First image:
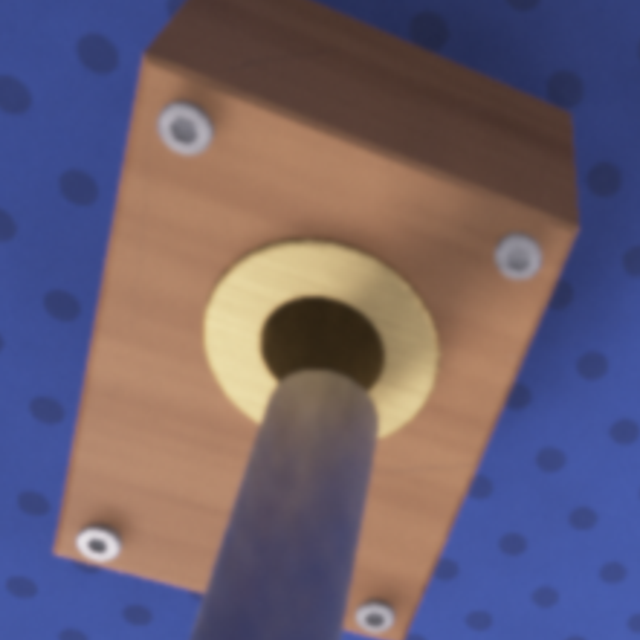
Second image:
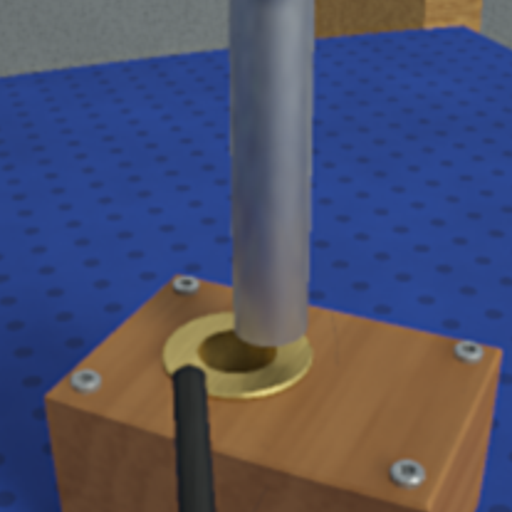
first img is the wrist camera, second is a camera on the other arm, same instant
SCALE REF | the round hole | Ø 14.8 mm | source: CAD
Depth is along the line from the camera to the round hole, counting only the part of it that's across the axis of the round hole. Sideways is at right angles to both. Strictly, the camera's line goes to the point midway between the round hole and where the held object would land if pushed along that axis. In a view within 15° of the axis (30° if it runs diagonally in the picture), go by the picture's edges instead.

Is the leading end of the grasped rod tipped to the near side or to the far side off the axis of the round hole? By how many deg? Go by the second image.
0.0°
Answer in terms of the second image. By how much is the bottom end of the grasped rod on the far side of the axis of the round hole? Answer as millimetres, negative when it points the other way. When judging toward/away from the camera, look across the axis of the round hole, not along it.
-0.4
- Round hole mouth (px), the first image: (322, 351)
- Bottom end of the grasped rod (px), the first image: (323, 419)
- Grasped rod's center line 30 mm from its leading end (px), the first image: (283, 575)
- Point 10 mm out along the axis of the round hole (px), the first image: (310, 394)
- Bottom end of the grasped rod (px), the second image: (270, 326)
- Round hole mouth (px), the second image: (237, 350)
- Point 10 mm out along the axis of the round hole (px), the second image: (236, 304)
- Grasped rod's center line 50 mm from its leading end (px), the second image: (271, 57)
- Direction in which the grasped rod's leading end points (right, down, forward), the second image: [0.00, 0.89, 0.45]
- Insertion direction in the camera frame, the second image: [0.00, 0.89, 0.45]
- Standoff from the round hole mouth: 5.5 mm
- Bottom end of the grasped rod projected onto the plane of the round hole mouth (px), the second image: (270, 351)
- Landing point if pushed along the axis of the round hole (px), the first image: (329, 395)
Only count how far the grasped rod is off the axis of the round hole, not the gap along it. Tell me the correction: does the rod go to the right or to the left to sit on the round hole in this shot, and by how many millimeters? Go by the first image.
To the left, 2.0 millimeters
